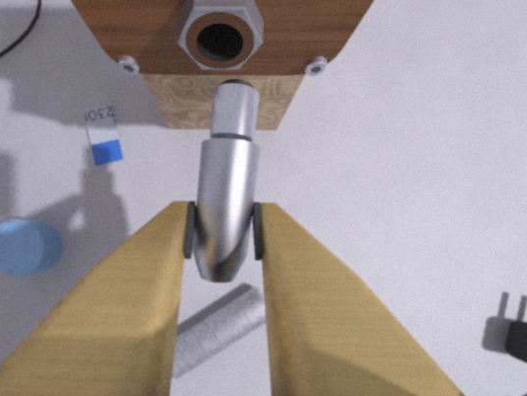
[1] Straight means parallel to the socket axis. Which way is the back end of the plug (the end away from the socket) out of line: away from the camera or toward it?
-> Away from the camera
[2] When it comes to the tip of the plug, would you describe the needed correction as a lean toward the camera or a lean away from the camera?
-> Away
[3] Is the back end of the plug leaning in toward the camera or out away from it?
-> away
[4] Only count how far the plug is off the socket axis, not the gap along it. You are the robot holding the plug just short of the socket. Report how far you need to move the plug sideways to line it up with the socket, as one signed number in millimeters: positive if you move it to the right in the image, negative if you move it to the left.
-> -5 mm
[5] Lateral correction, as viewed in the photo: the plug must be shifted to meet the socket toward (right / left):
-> Left
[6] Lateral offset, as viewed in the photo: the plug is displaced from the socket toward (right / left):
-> Right
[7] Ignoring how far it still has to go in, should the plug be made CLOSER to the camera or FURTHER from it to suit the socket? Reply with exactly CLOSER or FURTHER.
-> FURTHER
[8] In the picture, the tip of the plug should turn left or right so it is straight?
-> left
